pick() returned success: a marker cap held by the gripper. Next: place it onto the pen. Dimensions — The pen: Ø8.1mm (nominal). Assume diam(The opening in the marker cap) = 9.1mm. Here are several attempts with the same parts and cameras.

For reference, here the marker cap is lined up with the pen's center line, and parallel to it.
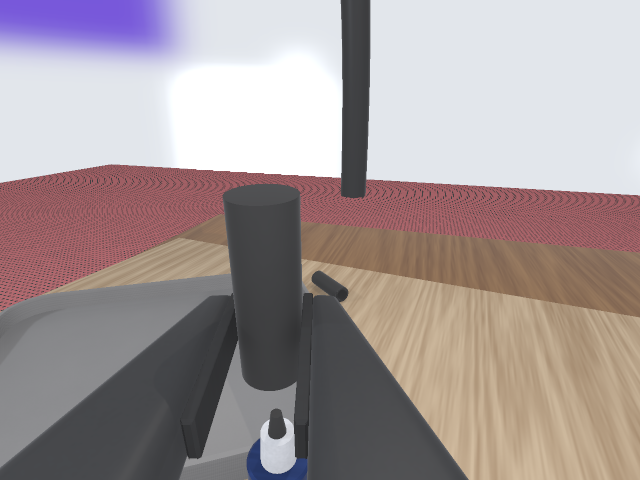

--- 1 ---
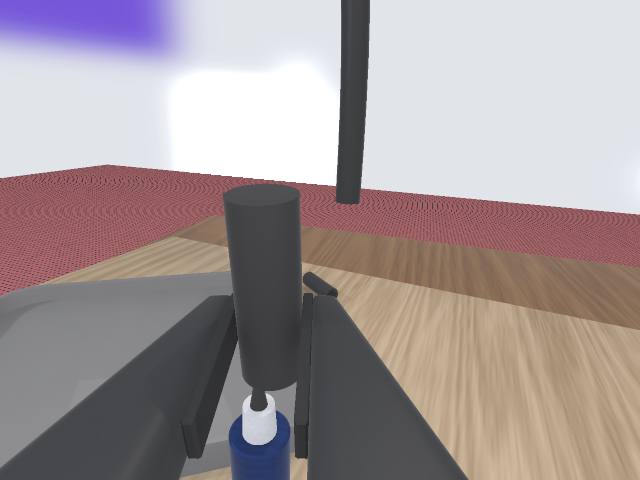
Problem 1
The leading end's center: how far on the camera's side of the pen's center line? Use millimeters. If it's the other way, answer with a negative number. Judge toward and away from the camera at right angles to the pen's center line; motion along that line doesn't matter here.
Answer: 7
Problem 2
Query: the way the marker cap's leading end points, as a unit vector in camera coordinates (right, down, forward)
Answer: [0.00, 0.92, 0.40]
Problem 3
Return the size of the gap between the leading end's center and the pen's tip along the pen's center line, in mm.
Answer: 11 mm

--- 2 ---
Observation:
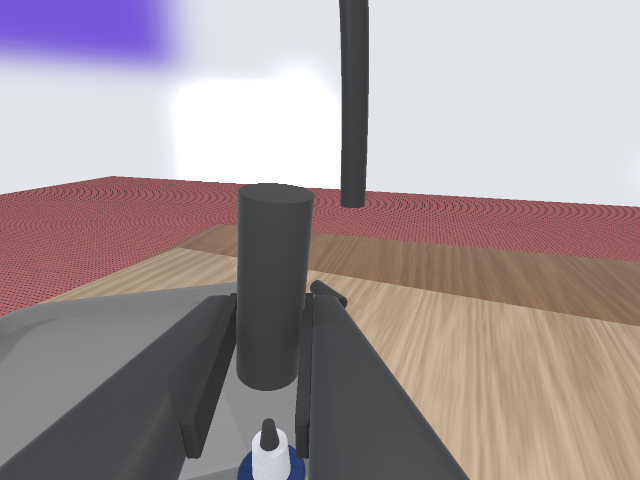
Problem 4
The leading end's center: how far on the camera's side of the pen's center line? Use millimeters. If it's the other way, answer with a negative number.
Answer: -3
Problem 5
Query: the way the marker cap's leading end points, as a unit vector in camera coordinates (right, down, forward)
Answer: [-0.09, 0.92, 0.37]
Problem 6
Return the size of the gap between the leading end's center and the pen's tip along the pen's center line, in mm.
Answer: 11 mm

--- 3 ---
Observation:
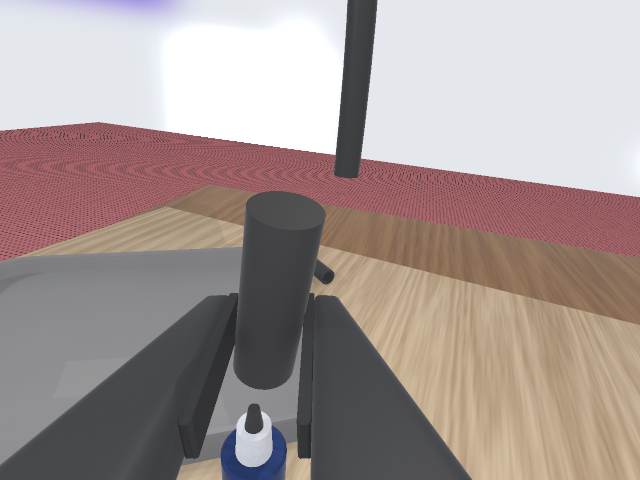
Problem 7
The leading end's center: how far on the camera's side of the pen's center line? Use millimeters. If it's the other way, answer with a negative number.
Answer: -3
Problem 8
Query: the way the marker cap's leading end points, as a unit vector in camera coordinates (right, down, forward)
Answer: [-0.18, 0.83, 0.52]
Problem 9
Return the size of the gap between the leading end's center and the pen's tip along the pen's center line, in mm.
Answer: 9 mm

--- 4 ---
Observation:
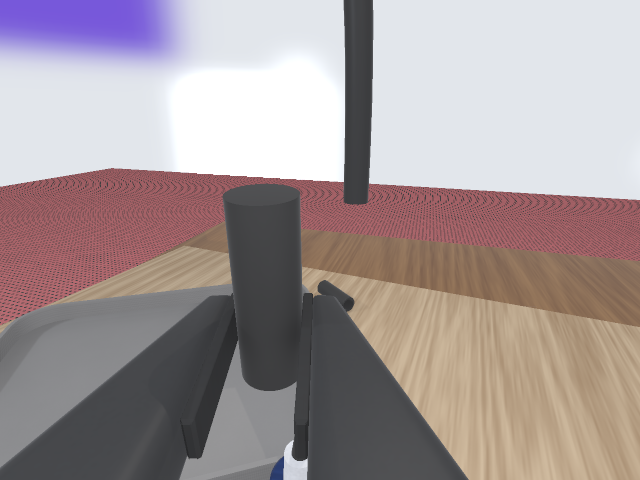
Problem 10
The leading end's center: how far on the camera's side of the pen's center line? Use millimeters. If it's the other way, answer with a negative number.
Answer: -1
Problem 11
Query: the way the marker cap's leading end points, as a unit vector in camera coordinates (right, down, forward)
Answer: [0.00, 0.92, 0.40]
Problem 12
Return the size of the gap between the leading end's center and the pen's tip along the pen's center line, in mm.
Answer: 19 mm

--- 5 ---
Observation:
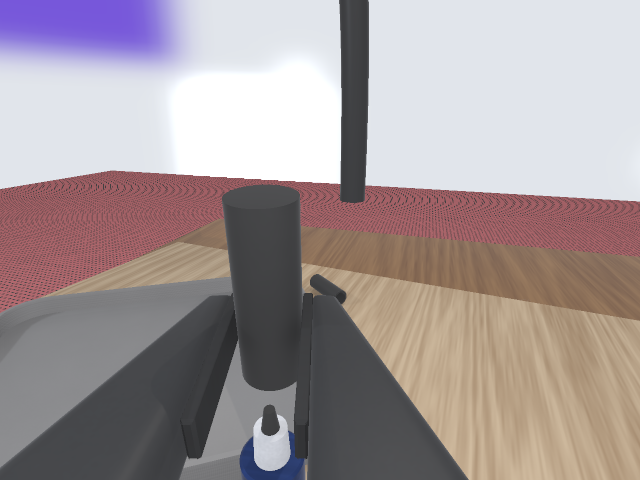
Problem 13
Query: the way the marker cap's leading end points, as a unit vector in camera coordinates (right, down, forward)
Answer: [0.00, 0.91, 0.42]
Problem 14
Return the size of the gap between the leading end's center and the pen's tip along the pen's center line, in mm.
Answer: 11 mm

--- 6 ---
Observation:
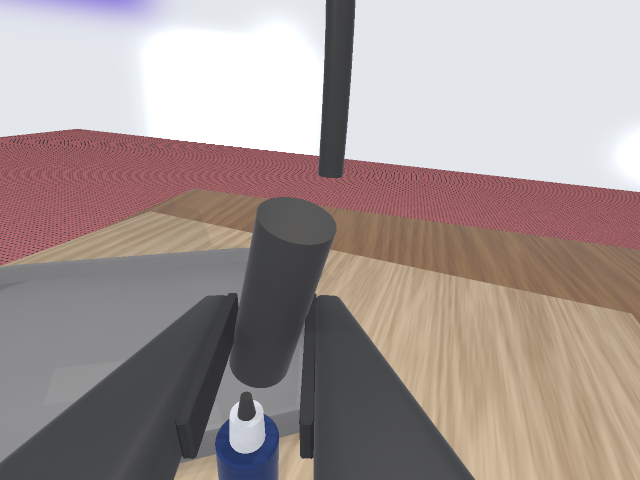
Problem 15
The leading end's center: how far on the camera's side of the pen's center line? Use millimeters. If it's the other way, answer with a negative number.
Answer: 0
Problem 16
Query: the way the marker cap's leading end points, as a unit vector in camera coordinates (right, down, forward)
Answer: [-0.25, 0.78, 0.57]
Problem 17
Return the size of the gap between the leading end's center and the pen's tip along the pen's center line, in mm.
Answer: 10 mm

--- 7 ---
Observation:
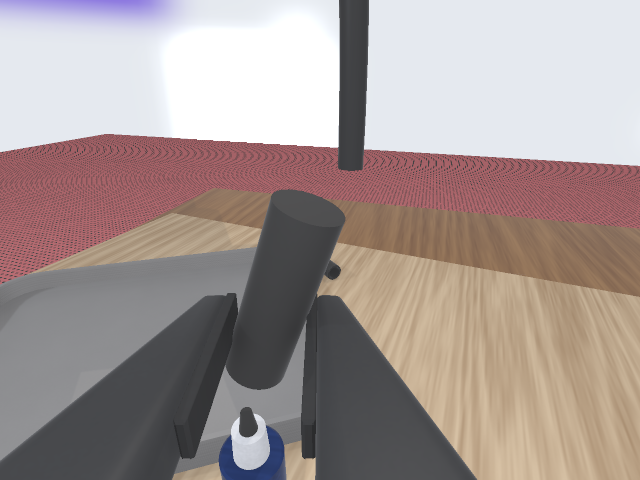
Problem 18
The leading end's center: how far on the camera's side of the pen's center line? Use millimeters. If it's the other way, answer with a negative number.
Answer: -2
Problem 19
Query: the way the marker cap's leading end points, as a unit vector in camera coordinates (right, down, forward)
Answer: [-0.31, 0.84, 0.45]
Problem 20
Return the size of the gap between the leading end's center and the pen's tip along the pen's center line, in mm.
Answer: 11 mm
